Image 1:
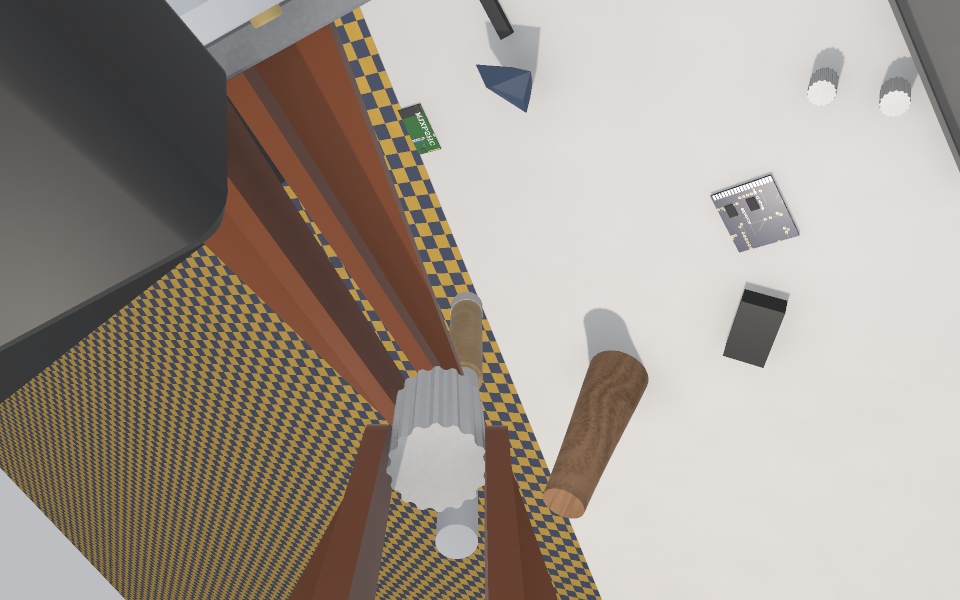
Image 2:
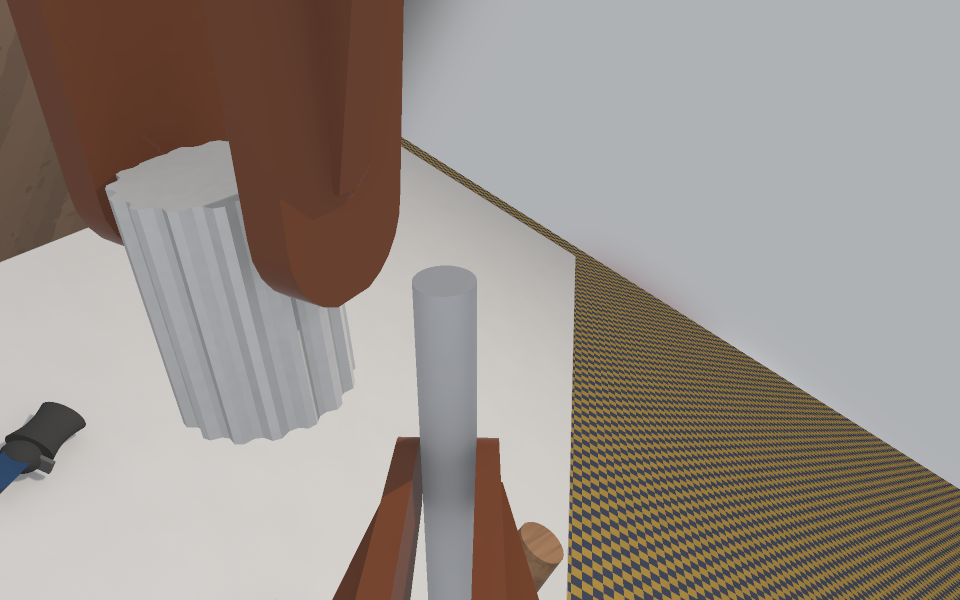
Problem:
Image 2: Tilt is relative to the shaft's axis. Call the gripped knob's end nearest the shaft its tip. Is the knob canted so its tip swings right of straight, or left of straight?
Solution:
Right
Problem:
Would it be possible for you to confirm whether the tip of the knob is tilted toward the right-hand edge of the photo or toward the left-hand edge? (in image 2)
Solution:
It is tilted toward the right-hand edge.
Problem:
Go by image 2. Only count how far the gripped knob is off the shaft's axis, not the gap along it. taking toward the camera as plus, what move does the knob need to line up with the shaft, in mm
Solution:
-27.7 mm
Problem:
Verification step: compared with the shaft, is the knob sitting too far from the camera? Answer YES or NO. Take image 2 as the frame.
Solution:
NO
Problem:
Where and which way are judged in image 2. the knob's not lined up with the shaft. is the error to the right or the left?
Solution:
to the left
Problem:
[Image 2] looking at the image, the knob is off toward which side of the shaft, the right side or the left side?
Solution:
the left side
